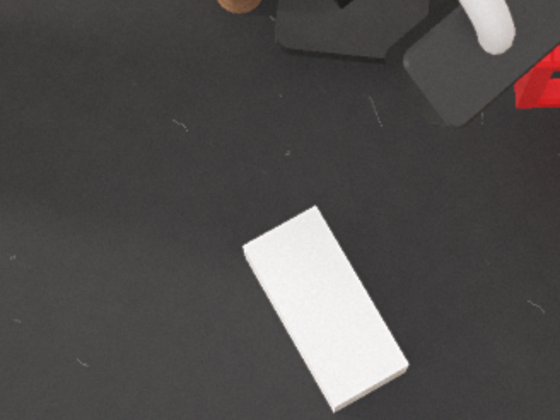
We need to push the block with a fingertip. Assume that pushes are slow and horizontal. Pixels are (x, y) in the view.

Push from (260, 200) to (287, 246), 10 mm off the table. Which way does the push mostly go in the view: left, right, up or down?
down

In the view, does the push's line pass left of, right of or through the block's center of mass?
Through it

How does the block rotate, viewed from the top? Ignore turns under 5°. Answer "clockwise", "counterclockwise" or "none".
none
